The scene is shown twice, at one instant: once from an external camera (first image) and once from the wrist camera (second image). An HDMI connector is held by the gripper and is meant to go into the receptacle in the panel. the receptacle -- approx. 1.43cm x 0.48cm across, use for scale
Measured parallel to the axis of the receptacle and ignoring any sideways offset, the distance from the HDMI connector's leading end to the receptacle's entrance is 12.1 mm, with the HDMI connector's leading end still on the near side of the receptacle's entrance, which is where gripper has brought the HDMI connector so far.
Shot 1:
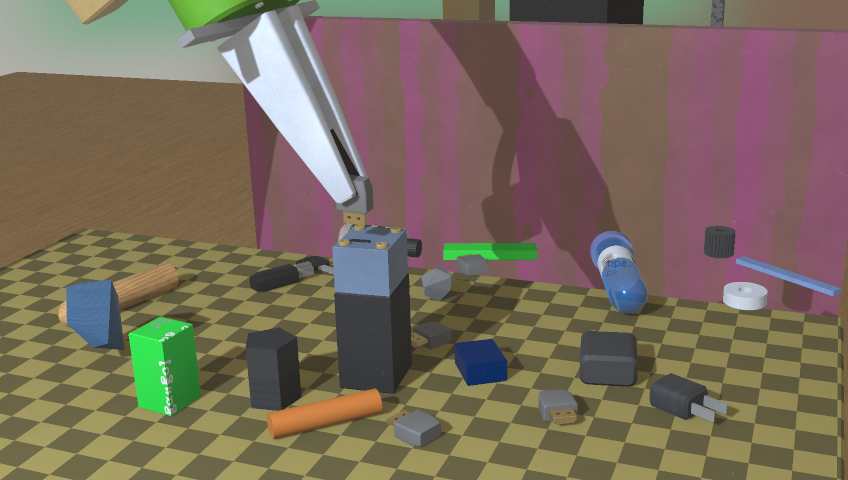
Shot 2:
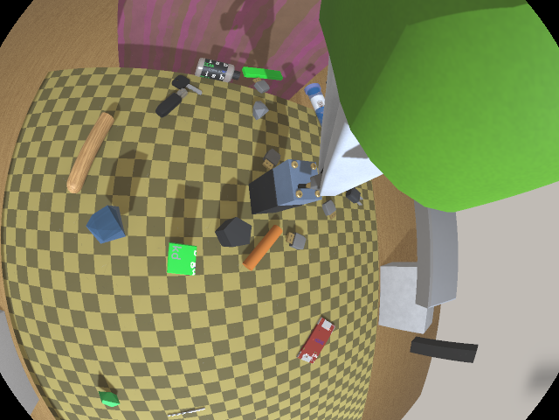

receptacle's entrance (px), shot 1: (360, 240)
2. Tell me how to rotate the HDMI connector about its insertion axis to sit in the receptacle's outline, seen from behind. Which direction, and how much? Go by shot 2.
Counterclockwise, 9 degrees
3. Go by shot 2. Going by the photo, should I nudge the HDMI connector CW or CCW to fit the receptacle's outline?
Nudge it 9° CCW.
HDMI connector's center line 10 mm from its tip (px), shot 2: (319, 184)
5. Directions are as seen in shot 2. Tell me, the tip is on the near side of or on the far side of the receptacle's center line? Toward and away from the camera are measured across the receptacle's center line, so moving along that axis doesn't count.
near side
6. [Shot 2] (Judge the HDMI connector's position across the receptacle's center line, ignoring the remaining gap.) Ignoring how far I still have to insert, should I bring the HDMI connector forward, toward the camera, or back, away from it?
I should bring it back.
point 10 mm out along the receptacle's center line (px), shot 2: (310, 183)
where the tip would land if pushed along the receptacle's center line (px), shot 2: (303, 189)
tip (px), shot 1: (355, 223)
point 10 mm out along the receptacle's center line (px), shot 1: (359, 224)
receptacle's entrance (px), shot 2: (303, 186)
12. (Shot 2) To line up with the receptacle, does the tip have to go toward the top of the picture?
yes
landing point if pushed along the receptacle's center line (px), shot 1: (356, 242)
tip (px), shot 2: (311, 186)
